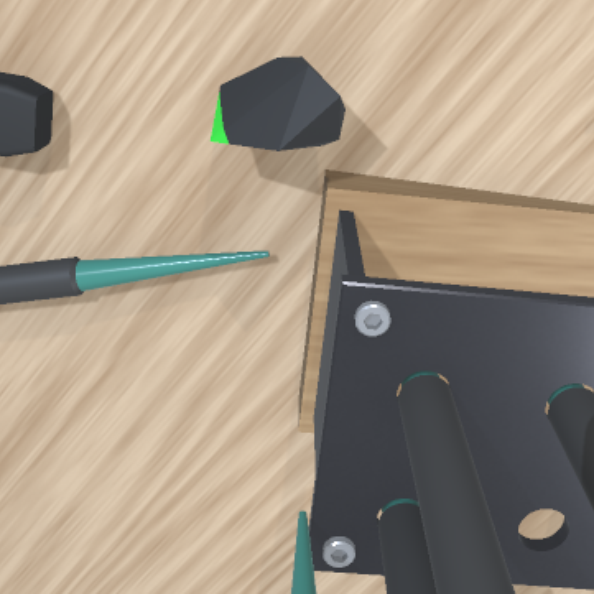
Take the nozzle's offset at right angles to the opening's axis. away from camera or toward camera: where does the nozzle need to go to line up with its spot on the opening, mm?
away from camera, 13 mm

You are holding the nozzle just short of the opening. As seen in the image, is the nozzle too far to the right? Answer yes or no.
No

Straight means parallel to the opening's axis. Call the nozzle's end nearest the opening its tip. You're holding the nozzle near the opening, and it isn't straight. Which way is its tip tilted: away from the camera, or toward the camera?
away
